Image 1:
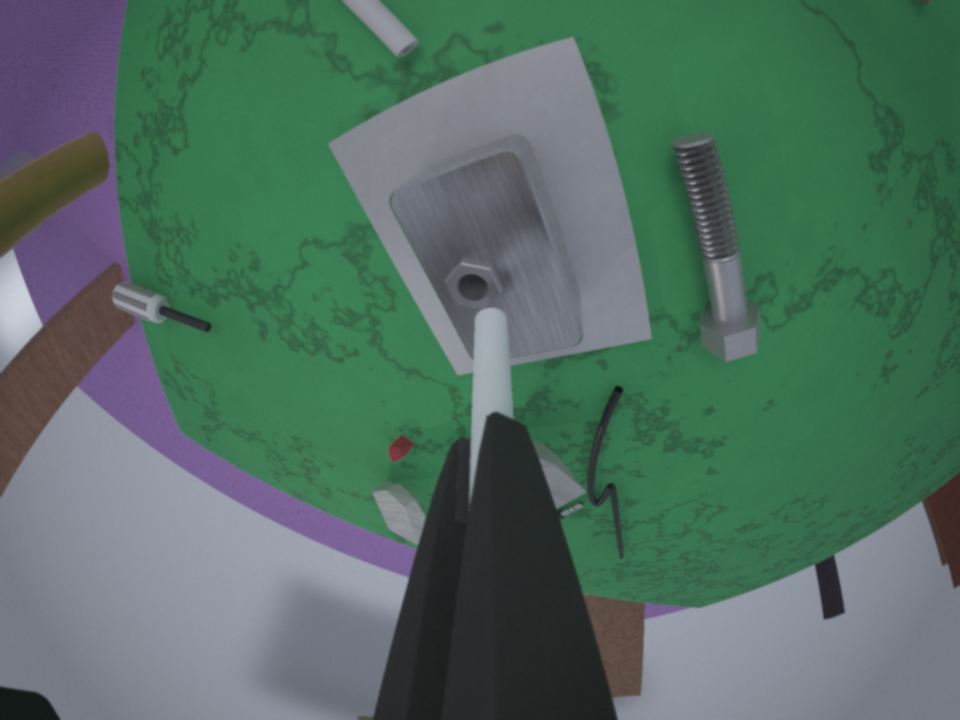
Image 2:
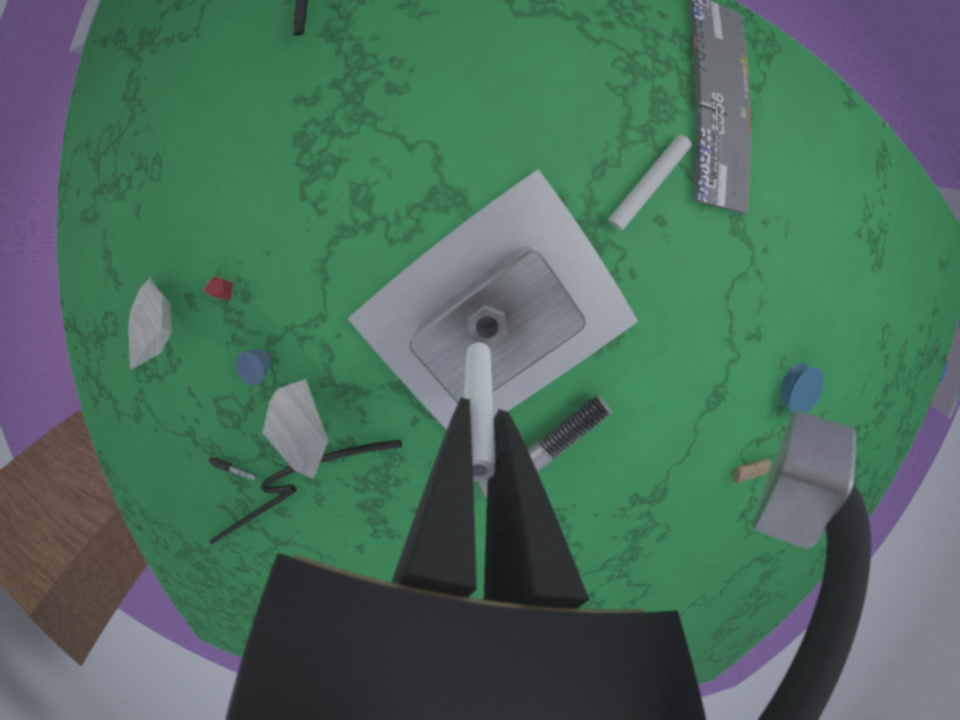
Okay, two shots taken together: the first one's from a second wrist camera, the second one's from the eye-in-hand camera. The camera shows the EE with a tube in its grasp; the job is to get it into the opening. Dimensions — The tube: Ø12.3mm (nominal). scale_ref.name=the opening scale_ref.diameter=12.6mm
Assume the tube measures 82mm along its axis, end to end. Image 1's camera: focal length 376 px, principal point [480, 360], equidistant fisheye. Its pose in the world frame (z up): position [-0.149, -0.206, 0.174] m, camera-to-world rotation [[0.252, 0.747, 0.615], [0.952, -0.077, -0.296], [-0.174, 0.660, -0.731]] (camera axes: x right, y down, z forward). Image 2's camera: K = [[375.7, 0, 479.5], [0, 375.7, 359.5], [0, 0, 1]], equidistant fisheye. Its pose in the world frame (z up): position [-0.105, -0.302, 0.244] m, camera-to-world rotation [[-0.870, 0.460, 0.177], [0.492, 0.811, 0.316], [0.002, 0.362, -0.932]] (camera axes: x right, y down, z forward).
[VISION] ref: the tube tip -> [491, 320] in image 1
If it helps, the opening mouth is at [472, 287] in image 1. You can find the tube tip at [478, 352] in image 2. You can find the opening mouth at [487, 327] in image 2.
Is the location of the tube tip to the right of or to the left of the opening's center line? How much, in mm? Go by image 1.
right, 10.7 mm

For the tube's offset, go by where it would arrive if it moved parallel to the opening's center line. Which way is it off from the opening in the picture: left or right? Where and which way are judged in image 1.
Right

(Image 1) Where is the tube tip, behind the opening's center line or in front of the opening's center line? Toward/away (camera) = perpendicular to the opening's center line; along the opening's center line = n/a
behind

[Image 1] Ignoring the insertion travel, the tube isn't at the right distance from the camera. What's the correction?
Bring it closer to the camera.
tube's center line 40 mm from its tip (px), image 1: [492, 402]
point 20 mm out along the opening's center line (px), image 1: [462, 316]
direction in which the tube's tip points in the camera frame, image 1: [0.01, -0.70, 0.71]
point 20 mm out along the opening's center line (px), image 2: [488, 338]
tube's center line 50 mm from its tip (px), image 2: [478, 413]
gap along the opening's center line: 10.9 mm
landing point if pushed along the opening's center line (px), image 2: [478, 346]
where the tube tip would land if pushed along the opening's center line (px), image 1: [495, 305]

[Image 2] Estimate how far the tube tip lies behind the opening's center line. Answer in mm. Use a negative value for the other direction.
10.6

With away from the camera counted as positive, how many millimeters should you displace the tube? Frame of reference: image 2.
-10.6 mm
